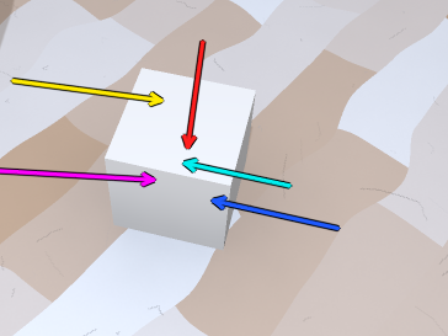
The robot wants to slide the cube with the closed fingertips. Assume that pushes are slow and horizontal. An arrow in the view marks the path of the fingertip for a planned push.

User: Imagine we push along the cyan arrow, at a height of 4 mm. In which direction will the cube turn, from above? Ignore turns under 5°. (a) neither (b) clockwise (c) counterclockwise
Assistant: c
